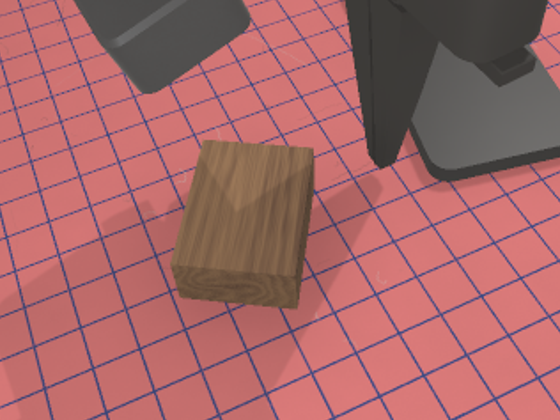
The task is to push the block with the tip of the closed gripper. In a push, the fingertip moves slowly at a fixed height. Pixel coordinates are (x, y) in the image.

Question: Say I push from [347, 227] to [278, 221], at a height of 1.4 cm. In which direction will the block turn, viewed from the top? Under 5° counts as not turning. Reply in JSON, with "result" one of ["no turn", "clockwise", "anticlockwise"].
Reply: {"result": "no turn"}
